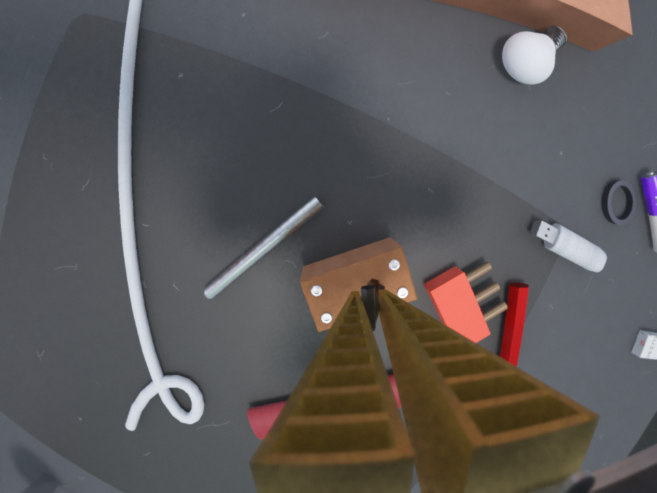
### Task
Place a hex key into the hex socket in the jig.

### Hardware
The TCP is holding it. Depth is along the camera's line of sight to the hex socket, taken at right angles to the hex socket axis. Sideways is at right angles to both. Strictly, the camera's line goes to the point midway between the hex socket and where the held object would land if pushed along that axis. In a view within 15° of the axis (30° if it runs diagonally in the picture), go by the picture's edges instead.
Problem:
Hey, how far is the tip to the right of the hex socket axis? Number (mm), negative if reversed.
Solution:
1.5
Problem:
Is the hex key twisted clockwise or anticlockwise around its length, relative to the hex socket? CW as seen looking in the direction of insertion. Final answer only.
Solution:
Clockwise
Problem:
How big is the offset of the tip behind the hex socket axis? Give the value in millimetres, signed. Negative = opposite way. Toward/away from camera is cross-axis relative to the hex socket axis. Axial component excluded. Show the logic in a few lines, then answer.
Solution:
Tip at (380,289), hex socket at (373,285)
Gap along the axis ≈ 1.5 mm
Pushed straight in, it lands at (379,288)
Its miss has a component of 5.1 px away from the viewer
Scale that way ≈ 2.34 px/mm
Offset = 5.1 / 2.34 = 2.2 mm
=> 2.2
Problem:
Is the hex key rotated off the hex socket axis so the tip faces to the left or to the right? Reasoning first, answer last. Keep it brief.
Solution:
Tip at (380,289)
30 mm back along its center line: (370,317)
If it were straight, that would be at (393,314)
The difference has a component of 22.1 px to the left
At about 3.06 px/mm, that's 22.1 / 3.06 = 7.2 mm
Its back end leans asin(7.2 / 30) = 14° that way, so its tip points to the right
=> Right
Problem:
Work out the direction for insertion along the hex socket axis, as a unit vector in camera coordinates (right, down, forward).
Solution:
[-0.01, -0.17, 0.99]
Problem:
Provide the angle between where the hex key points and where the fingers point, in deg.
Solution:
13
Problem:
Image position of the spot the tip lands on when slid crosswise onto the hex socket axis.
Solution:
(374,286)
